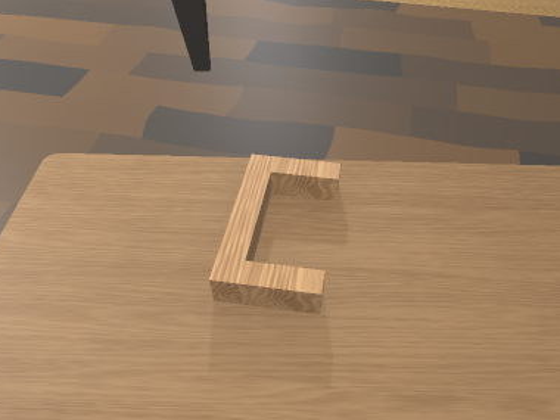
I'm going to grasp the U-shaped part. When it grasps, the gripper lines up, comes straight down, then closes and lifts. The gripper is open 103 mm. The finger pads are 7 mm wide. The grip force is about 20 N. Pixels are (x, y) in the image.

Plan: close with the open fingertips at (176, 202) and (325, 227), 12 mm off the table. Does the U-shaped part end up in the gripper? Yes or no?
Yes
